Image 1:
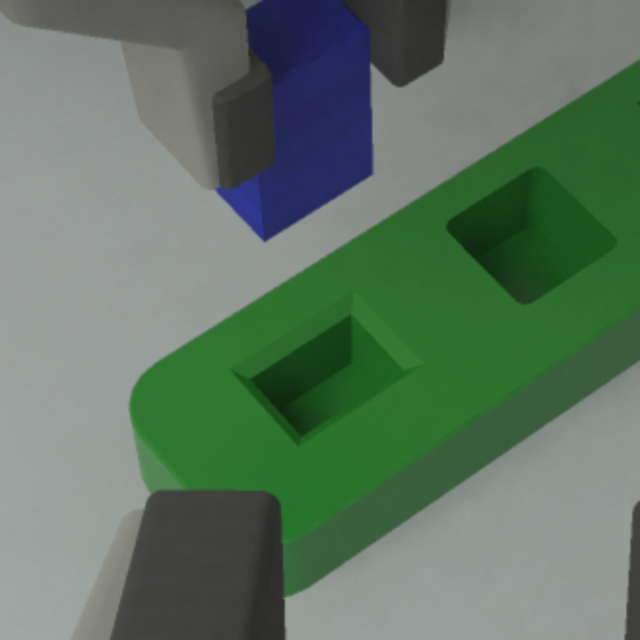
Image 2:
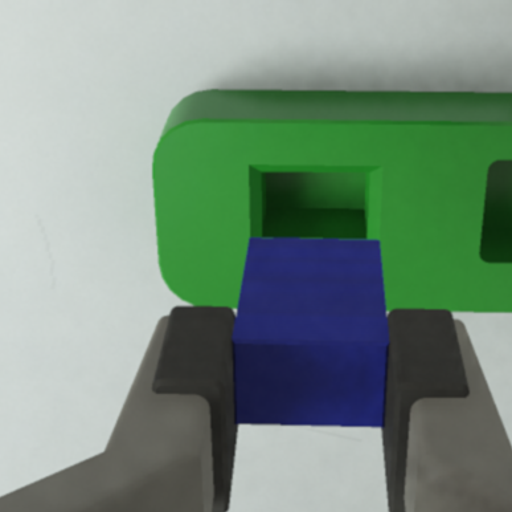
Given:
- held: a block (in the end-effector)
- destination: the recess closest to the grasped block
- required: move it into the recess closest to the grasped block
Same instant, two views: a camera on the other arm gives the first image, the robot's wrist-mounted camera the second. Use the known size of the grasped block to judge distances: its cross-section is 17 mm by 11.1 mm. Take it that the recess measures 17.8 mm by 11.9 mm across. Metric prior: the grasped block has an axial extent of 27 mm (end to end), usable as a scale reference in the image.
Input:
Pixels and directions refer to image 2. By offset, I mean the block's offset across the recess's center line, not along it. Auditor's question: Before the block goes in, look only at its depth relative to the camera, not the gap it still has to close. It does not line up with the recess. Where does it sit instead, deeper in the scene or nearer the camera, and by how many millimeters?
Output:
Nearer the camera, 5.9 mm
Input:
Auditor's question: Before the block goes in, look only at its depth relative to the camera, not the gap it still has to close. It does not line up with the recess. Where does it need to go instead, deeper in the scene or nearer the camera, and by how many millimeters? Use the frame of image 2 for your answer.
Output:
Deeper in the scene, 5.9 mm
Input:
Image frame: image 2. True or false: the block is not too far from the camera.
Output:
True
